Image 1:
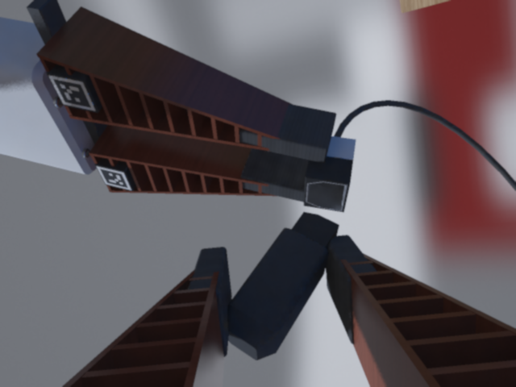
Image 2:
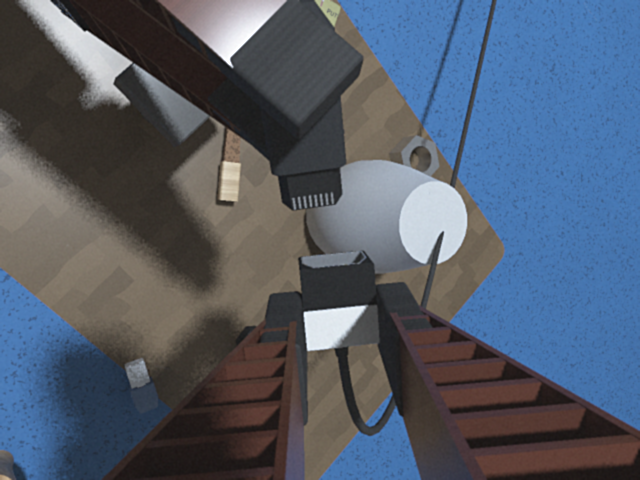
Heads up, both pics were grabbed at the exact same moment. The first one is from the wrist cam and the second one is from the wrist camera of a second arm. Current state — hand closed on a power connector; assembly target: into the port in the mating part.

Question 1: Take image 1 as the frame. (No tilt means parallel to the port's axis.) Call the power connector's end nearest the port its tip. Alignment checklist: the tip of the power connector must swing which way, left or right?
left
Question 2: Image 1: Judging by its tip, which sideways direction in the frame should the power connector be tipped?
Left
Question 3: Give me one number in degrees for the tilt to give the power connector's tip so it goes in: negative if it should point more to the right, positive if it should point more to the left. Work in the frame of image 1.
+20°
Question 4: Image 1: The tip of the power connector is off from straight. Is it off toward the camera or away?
away
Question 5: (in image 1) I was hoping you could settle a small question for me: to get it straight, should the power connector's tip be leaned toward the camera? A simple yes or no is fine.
Yes
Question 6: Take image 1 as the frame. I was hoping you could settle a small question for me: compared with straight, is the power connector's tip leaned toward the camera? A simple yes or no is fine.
No
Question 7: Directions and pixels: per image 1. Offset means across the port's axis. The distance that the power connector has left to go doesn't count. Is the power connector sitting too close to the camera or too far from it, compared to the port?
Too close
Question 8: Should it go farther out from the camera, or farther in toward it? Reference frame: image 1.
Farther out from the camera, 4.8 mm.
